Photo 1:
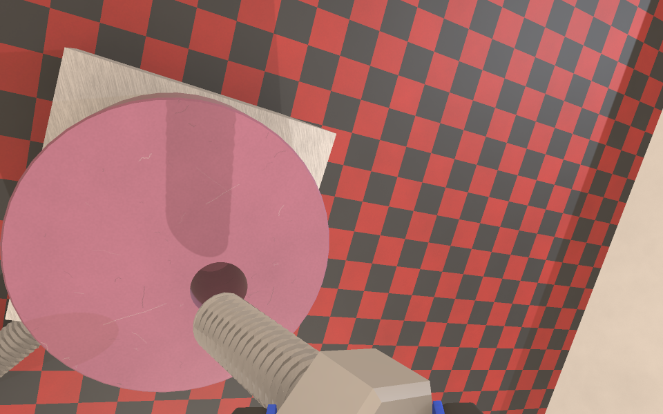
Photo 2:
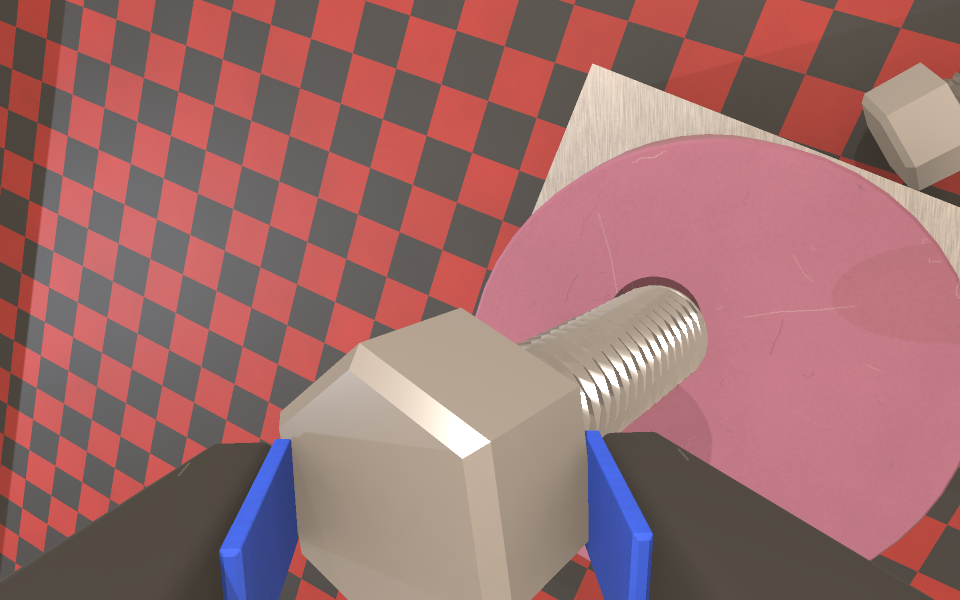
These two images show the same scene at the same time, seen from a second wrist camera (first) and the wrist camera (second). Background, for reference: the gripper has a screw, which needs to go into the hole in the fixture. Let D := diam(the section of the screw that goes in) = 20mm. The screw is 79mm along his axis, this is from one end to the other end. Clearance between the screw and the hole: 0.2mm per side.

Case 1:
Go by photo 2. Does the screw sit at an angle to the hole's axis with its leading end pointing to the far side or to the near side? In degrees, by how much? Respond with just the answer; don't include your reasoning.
near side, 1°
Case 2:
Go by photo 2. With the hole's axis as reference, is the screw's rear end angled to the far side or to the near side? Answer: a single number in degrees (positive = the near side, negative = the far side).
-1
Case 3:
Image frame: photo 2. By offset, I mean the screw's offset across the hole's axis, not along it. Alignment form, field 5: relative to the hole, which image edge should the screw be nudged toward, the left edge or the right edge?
Left edge
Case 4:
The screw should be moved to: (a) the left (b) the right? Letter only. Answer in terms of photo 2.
a
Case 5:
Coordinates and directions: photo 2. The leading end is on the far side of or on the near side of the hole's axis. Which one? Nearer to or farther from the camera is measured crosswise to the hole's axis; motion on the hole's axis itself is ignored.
near side
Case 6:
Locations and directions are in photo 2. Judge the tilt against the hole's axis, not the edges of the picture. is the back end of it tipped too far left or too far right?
left
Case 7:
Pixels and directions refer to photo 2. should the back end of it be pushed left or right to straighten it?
right
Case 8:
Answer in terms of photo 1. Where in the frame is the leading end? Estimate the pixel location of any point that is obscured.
(220, 320)
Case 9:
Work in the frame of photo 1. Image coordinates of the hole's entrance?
(219, 288)
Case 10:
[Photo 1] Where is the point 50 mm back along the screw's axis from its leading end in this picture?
(309, 393)
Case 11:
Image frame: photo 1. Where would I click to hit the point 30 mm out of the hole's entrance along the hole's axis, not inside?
(227, 328)
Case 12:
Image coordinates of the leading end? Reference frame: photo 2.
(660, 333)
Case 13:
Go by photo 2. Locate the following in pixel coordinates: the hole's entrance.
(653, 321)
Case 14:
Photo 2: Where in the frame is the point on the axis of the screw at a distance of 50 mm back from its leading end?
(519, 420)
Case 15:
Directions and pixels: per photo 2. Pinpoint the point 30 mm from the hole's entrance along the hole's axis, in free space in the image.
(648, 366)
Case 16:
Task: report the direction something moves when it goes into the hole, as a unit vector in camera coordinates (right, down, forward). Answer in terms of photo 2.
[0.25, -0.24, 0.94]
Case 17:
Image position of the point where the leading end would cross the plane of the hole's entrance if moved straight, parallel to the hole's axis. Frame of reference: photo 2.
(661, 309)
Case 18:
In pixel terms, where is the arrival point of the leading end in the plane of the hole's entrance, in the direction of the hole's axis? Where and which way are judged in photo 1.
(215, 296)
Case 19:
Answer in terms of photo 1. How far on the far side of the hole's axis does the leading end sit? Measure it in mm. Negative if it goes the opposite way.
2.8
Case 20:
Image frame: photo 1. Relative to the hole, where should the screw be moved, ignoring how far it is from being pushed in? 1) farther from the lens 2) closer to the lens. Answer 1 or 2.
2
